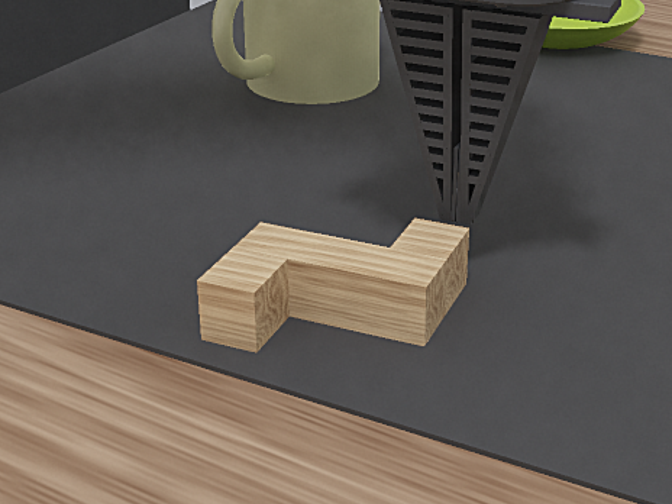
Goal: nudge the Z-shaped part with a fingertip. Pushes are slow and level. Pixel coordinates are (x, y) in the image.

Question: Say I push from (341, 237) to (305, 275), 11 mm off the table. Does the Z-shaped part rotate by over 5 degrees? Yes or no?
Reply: Yes
